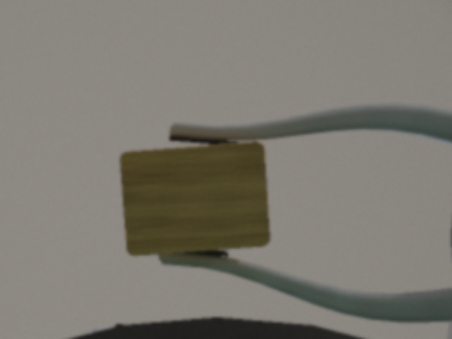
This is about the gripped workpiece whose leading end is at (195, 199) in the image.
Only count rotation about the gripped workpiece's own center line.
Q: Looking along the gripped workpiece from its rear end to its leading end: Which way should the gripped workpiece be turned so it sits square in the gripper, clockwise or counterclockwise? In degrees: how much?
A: 9 degrees counterclockwise
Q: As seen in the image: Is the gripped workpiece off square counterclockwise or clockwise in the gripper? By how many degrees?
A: 9 degrees counterclockwise
